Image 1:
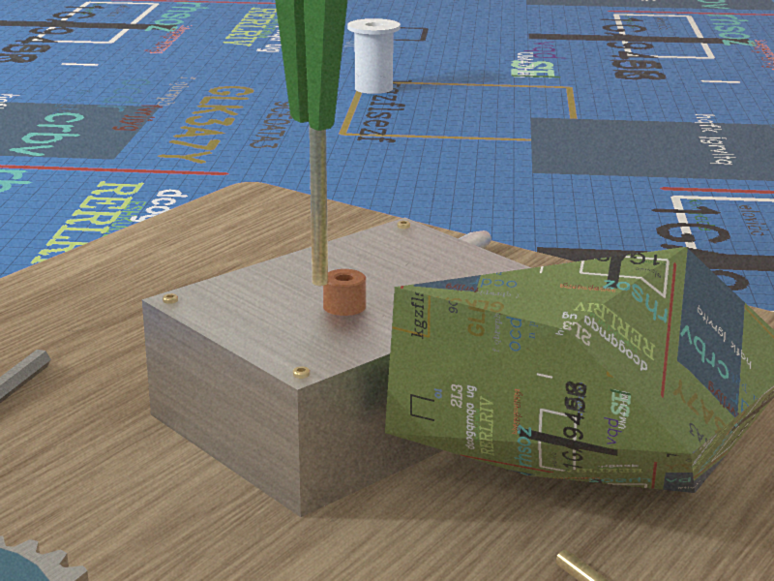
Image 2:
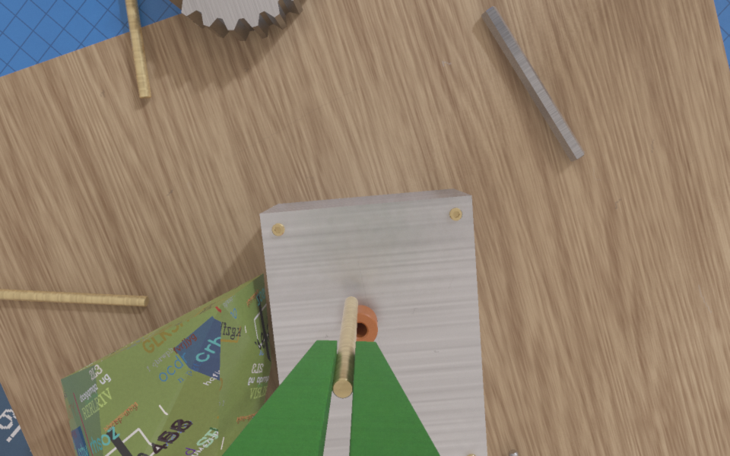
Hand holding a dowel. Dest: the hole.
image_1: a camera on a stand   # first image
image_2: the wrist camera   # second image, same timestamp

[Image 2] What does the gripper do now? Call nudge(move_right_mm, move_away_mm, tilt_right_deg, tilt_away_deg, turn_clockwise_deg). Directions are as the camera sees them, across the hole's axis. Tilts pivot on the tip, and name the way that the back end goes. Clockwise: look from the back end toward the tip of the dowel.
nudge(3.1, 9.1, 0, 0, 0)

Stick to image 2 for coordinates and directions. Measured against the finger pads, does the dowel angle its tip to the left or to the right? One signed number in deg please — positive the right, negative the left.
0
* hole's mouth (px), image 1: (344, 276)
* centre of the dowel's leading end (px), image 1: (320, 283)
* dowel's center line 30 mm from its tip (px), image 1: (318, 172)
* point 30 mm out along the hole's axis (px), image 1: (343, 168)
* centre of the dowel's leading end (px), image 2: (351, 302)
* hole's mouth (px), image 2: (359, 330)
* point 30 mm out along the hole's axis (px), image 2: (358, 369)
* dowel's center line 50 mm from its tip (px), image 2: (344, 368)
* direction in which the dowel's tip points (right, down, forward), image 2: [0.00, -0.14, 0.99]
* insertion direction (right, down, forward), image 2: [0.00, -0.14, 0.99]
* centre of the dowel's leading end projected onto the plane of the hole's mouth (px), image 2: (351, 301)
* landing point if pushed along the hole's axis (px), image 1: (320, 288)
